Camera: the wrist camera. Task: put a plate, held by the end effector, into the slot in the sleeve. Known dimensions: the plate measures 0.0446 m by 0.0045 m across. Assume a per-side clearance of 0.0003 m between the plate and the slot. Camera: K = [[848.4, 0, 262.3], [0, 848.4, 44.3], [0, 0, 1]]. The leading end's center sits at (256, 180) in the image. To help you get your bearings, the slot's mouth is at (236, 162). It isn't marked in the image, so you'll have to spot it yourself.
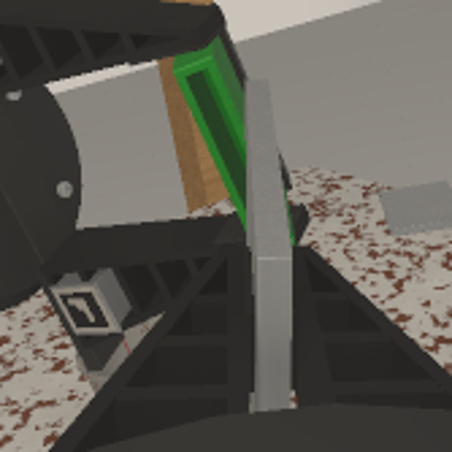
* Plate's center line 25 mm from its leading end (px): (261, 242)
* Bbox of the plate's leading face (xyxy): [245, 78, 268, 275]
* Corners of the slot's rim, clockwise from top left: (184, 76), (207, 67), (285, 242), (263, 251)
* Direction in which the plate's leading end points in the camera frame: [-0.04, -0.29, 0.95]
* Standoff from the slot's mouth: 9.3 mm
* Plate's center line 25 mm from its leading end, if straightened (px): (263, 243)
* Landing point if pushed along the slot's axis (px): (254, 161)
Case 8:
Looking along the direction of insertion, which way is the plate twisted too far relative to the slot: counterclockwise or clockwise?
clockwise
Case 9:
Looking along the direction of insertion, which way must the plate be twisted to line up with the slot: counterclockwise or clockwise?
counterclockwise
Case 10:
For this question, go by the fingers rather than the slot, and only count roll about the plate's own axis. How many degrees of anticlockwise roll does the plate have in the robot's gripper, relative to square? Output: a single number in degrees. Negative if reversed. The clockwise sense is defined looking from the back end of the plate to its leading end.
0
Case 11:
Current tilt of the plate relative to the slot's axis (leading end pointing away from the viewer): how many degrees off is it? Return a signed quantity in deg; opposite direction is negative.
0
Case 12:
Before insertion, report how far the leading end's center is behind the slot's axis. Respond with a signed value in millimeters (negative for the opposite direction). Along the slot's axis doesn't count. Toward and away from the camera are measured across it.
0.0
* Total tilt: 1°
